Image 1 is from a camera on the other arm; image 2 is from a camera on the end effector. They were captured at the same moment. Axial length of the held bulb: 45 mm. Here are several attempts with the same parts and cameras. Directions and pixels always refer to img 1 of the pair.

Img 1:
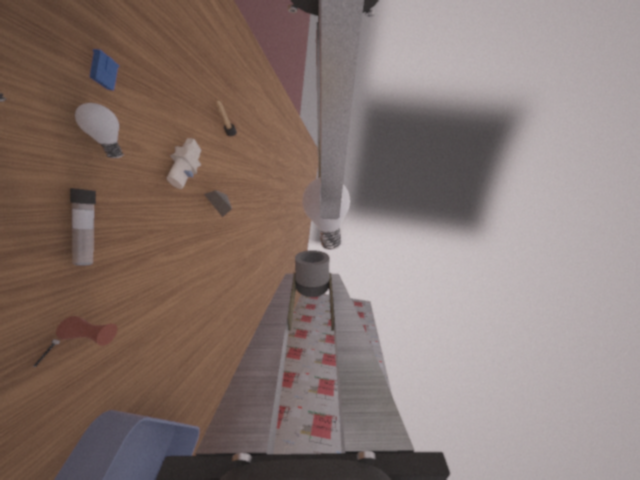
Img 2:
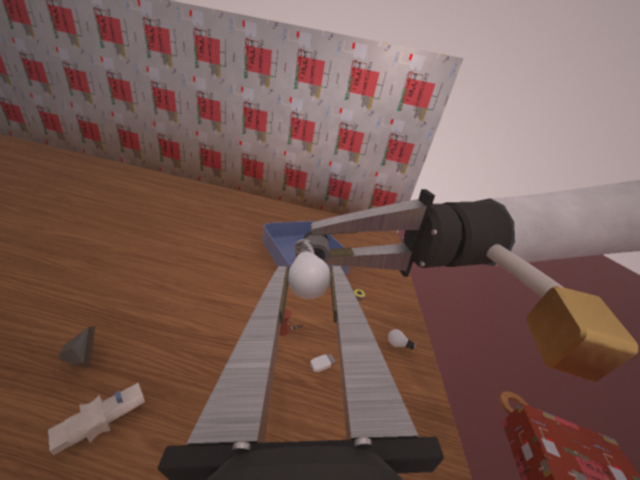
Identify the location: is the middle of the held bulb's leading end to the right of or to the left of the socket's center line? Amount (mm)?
12.4 mm right

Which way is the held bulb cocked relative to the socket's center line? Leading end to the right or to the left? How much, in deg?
7.9° right

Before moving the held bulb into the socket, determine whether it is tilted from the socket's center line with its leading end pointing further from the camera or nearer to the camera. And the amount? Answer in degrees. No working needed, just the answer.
9.9° further
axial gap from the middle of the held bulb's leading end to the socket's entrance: 4.6 mm

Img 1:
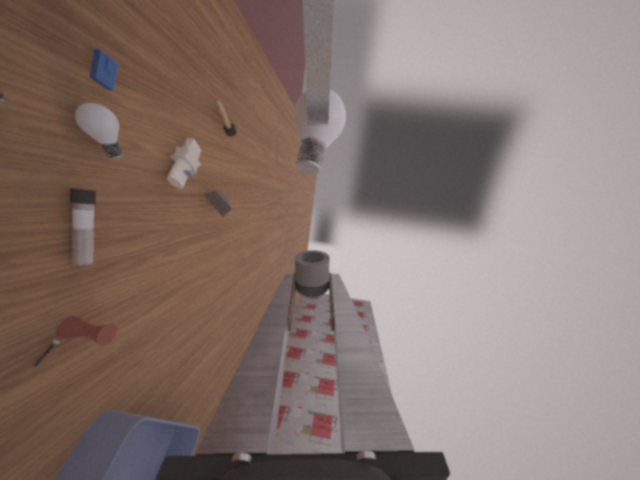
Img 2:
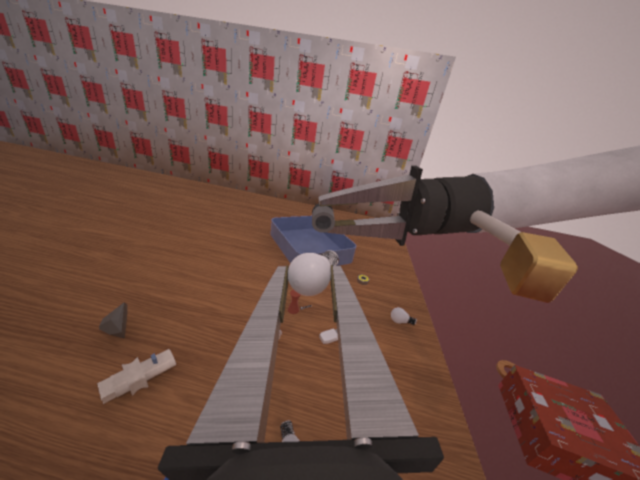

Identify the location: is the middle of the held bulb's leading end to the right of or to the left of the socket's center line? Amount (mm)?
2.1 mm left

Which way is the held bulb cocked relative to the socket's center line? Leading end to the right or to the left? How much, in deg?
12.6° left

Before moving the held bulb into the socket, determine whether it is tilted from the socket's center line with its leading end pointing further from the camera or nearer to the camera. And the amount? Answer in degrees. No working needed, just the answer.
32.0° nearer
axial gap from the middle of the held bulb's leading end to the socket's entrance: 54.5 mm
